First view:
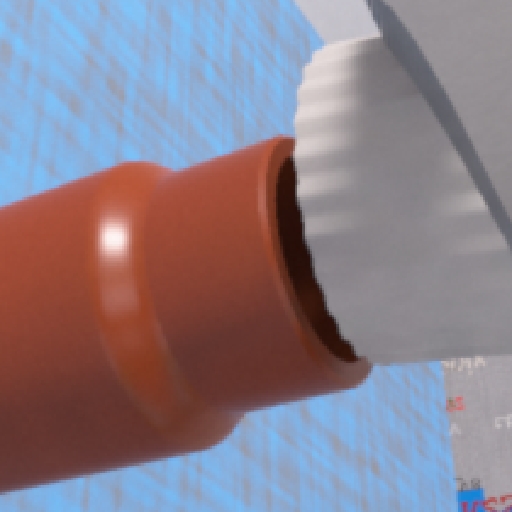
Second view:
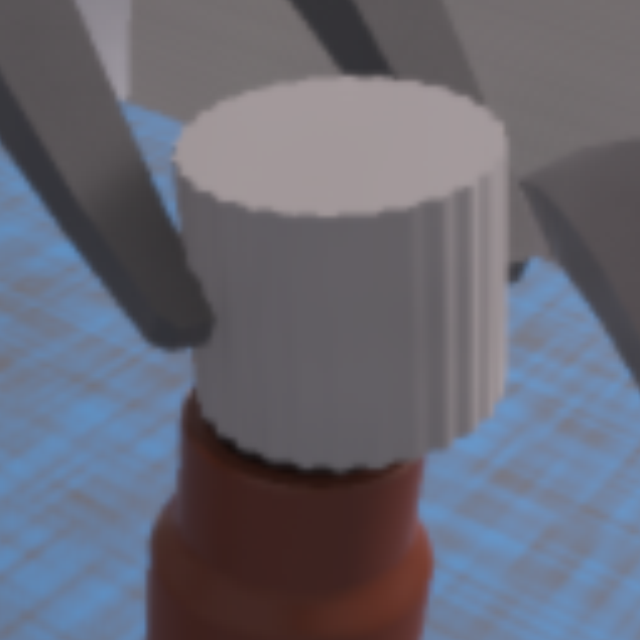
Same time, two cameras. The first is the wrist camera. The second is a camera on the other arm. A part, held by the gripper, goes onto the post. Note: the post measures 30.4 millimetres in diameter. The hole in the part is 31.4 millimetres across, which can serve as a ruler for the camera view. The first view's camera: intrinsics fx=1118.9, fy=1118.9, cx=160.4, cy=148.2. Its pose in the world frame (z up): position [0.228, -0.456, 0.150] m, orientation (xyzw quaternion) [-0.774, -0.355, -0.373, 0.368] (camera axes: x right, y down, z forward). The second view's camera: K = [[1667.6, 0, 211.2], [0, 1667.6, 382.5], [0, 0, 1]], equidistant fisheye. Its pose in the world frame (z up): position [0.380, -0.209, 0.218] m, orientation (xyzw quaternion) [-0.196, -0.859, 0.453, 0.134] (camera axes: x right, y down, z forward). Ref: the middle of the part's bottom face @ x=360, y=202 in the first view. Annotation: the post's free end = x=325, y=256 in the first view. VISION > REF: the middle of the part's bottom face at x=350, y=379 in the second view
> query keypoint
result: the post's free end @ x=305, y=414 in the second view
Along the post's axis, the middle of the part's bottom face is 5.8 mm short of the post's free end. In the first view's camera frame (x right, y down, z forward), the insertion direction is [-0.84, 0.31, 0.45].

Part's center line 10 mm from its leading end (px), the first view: x=445, y=189
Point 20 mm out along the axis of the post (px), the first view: x=493, y=208
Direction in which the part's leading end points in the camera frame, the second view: [0.08, 0.84, 0.54]
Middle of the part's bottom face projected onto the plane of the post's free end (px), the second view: x=345, y=419
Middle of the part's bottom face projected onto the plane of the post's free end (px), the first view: x=314, y=216

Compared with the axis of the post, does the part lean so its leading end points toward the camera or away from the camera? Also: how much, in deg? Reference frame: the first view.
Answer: 1.0° away

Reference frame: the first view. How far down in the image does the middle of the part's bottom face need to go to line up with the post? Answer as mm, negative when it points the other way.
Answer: 5
